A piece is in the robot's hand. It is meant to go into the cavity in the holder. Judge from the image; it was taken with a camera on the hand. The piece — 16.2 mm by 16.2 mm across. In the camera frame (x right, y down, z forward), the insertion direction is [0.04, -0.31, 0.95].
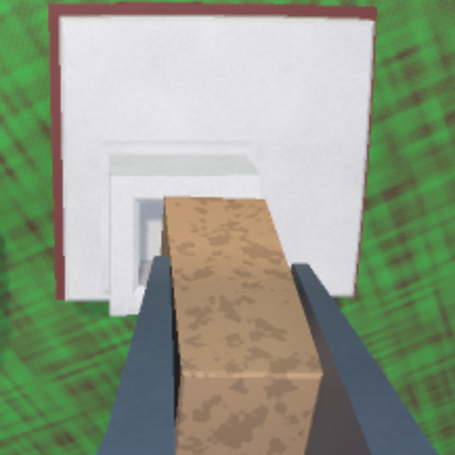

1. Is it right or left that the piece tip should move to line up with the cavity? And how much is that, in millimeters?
Left, 5.1 mm
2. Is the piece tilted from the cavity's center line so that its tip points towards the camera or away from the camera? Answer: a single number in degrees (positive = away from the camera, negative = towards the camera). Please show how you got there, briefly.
If it were straight, the piece would be seen about 22° from end-on
It's seen about 29° from end-on
Its rear end leans 29 - 22 = 7° away from the camera, so its tip points towards the camera
Answer: -7
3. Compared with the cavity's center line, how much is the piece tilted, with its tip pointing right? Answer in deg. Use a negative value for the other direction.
+4
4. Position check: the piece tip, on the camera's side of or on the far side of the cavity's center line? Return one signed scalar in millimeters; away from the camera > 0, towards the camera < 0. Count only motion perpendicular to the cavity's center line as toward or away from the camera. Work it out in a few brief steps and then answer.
Tip at (210, 241), cavity at (184, 247)
Gap along the axis ≈ 45.4 mm
Pushed straight in, it lands at (184, 167)
Its miss has a component of 76.4 px towards the camera
Scale that way ≈ 4.38 px/mm
Offset = 76.4 / 4.38 = 17.4 mm
Answer: -17.4
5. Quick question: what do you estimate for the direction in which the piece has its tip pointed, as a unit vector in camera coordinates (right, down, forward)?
[0.06, -0.43, 0.90]
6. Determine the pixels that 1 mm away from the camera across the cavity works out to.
4.2
